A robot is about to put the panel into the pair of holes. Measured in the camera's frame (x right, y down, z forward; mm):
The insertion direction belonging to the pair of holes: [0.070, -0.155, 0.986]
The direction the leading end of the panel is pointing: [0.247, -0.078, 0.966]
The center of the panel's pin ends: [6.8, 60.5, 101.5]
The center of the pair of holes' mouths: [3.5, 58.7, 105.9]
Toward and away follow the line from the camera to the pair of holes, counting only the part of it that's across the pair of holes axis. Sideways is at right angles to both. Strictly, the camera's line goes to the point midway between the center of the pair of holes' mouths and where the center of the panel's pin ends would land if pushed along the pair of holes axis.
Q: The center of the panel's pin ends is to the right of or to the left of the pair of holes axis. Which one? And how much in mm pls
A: Right, 3.6 mm
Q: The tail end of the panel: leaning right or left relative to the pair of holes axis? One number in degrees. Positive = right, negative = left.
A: -10
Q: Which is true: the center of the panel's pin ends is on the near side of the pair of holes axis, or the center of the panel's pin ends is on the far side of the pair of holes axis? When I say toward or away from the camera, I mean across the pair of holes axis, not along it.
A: Far side
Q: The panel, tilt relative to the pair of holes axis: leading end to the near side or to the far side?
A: Far side
